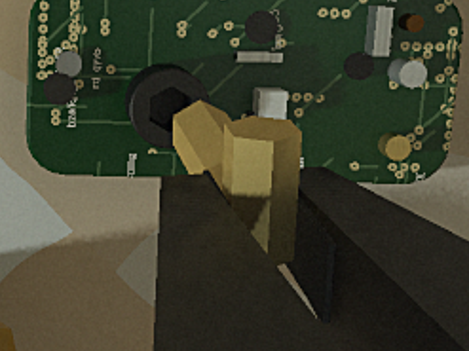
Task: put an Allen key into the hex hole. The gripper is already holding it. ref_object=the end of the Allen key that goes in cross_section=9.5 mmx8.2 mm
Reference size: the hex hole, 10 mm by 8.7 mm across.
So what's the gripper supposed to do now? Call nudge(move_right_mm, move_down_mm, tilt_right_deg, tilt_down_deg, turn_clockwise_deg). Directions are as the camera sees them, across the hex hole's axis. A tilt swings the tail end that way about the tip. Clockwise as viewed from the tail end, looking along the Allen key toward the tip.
nudge(3.4, 5.3, -4, -10, 4)
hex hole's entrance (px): [170, 109]
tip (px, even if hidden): [198, 127]
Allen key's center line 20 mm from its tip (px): [229, 175]
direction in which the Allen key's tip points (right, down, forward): [-0.05, -0.38, 0.92]
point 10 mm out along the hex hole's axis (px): [177, 116]
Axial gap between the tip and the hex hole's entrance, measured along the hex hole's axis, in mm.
Unclear from nearly end-on: probably 37 to 60 mm. A side view would help.
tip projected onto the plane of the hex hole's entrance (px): [155, 84]
